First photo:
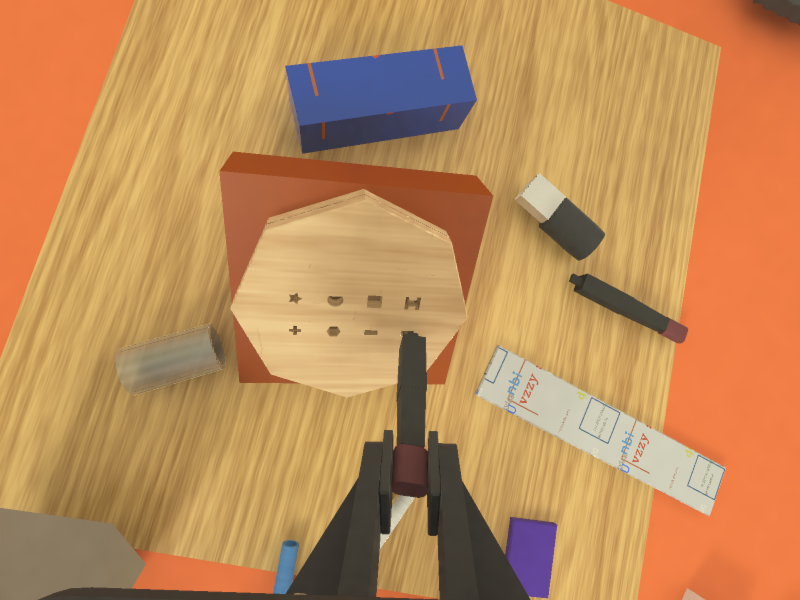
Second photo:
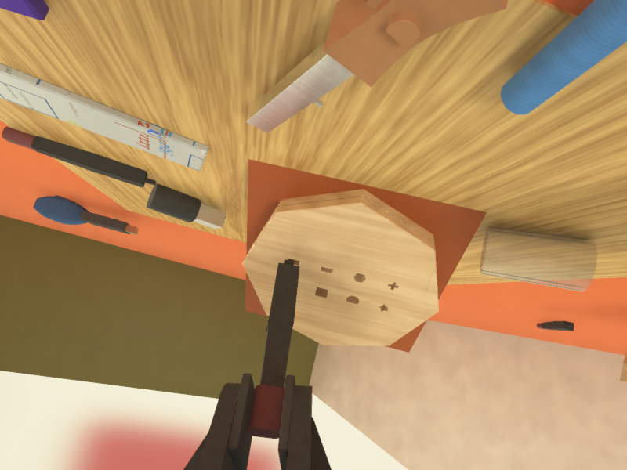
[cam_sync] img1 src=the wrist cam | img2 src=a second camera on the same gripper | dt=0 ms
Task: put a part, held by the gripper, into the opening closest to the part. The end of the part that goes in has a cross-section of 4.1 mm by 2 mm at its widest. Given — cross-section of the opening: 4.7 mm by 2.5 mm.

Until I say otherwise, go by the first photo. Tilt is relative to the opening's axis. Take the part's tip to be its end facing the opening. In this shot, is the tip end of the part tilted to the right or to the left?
It's tilted to the right.

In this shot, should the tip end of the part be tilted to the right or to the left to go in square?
It should be tilted to the left.

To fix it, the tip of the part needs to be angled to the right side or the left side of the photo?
It needs to be angled to the left side.

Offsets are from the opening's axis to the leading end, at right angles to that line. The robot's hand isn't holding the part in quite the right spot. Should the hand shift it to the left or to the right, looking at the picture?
It should shift it to the left.

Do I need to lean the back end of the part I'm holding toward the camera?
No.

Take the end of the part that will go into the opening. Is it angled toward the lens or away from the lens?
Away from the lens

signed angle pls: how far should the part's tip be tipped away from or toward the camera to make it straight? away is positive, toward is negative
-3.5°
